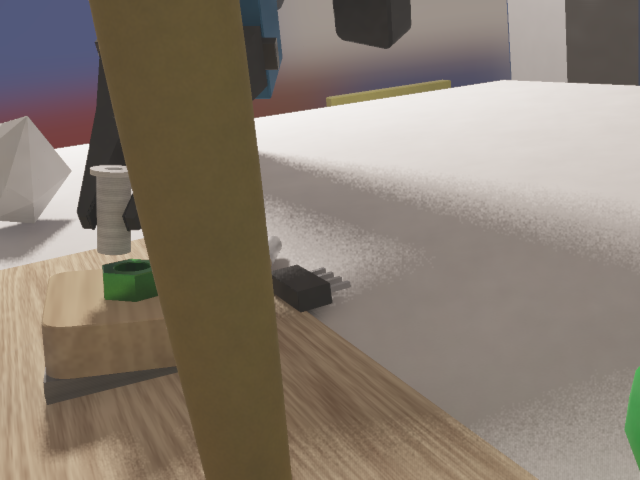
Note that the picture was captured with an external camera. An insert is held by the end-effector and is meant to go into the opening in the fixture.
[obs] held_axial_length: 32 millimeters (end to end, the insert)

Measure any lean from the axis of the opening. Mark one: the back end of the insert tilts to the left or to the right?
right
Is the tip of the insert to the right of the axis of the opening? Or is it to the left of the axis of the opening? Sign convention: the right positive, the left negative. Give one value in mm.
-6.2
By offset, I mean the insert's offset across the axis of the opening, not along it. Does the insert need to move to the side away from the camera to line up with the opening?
No
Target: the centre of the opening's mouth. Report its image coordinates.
(132, 266)
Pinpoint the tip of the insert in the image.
(114, 250)
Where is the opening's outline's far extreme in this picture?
(131, 262)
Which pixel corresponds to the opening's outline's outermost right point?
(150, 265)
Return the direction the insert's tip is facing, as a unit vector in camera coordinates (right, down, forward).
[-0.07, 0.97, 0.24]
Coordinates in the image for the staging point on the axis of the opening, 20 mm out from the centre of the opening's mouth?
(129, 213)
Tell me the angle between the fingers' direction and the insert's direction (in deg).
59 degrees
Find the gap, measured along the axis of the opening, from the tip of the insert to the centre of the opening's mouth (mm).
3.4 mm
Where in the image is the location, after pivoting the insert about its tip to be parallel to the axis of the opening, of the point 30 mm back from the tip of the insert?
(109, 173)
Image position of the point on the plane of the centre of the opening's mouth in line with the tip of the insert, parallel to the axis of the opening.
(114, 259)
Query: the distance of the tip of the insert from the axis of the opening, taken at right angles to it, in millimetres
13.6 mm
